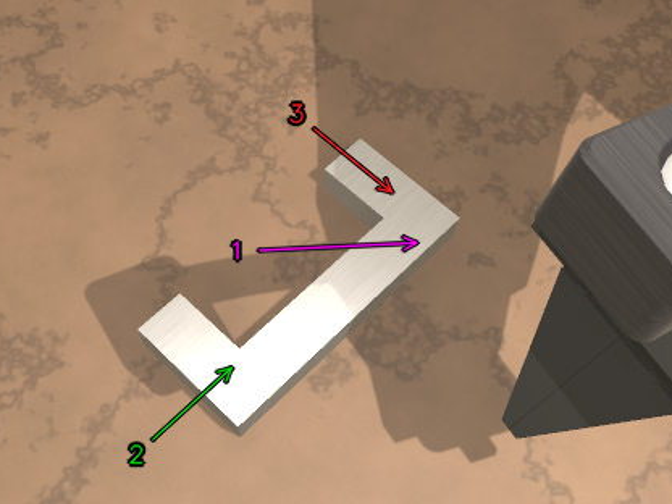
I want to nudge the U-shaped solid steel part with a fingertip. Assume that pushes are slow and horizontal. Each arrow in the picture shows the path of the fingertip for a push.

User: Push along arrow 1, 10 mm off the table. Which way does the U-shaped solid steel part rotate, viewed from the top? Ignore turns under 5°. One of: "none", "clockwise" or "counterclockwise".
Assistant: clockwise
